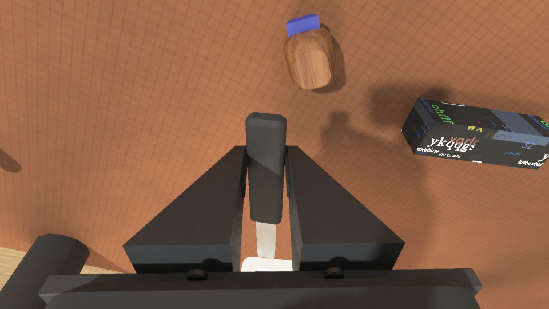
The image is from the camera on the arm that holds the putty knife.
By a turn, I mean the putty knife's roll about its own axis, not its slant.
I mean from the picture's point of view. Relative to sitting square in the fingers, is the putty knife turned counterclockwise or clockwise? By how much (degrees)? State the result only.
11.1° clockwise
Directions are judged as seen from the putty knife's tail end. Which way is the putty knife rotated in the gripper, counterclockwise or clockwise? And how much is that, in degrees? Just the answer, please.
11.1° clockwise
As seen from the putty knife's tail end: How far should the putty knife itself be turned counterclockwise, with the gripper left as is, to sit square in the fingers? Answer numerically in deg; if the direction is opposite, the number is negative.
+11.1
